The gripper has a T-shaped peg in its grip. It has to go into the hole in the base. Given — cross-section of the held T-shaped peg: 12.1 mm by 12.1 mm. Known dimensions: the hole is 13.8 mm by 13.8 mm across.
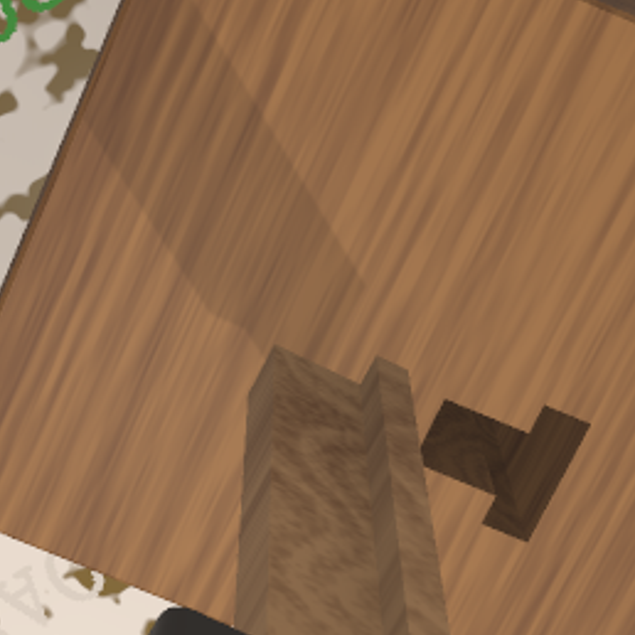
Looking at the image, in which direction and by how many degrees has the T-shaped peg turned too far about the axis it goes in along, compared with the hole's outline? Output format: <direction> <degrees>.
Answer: clockwise 2.7
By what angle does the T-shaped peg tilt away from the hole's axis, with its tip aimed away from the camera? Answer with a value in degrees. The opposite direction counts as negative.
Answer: 1.1
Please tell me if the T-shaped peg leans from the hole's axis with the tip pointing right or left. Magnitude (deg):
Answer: right, 0.9°
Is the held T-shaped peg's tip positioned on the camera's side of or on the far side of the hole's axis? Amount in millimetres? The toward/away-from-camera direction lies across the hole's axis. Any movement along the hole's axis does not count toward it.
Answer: camera's side, 11.5 mm
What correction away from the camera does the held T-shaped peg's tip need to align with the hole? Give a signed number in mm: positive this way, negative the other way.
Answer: 11.5
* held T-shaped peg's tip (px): (319, 396)
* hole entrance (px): (493, 457)
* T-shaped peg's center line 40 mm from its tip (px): (326, 606)
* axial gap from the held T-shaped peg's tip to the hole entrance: 5.2 mm
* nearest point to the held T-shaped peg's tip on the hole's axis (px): (500, 481)
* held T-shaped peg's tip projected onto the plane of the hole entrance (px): (317, 375)
